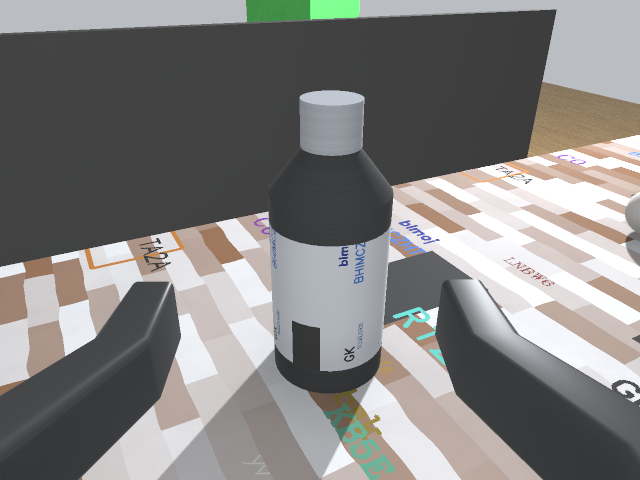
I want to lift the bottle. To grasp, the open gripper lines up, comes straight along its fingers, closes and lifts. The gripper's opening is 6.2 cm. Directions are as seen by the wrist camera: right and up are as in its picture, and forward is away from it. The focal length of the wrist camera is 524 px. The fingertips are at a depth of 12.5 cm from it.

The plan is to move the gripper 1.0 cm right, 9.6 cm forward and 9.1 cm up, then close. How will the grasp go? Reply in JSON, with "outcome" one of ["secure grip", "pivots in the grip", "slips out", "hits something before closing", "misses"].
{"outcome": "misses"}

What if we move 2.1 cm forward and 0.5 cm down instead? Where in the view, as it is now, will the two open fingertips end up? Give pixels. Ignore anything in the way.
(198, 319) and (421, 317)

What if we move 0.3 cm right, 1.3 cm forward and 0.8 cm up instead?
(202, 276) and (439, 274)
